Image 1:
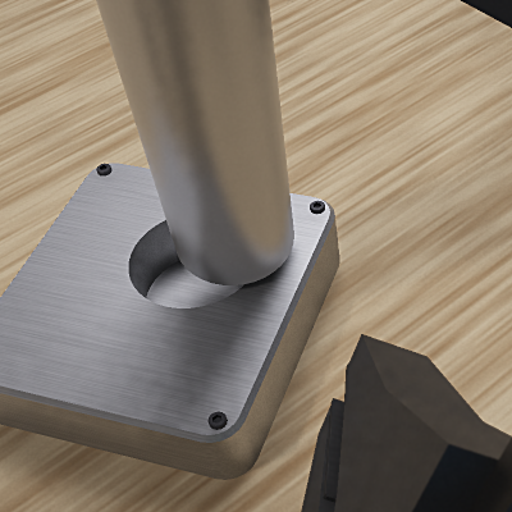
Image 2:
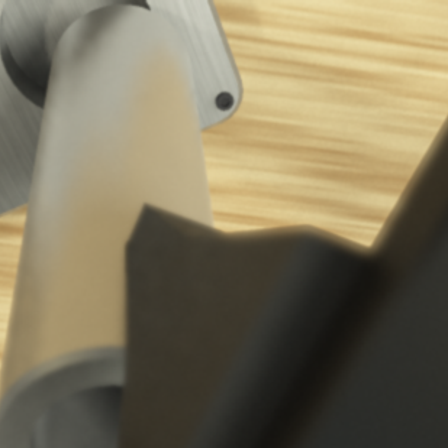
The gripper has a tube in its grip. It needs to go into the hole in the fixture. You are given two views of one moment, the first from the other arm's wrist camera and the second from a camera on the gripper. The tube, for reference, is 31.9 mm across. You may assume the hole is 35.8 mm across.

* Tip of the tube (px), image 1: [234, 236]
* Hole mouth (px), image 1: [194, 257]
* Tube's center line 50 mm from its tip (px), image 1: [203, 87]
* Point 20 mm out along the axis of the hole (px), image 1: [176, 202]
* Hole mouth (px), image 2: [77, 40]
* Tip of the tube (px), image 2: [121, 75]
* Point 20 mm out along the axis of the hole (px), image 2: [76, 64]
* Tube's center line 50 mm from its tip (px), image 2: [119, 181]
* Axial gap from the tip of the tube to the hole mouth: 4.1 mm
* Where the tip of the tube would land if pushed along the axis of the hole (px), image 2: [120, 70]
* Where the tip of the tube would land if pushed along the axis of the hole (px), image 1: [237, 247]

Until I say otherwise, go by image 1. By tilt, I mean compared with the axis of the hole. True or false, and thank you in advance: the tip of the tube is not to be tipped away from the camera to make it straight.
True

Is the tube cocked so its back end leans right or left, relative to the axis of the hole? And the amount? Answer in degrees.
Right, 1.4 degrees

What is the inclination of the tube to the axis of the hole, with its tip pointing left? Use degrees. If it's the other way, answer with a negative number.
1.4
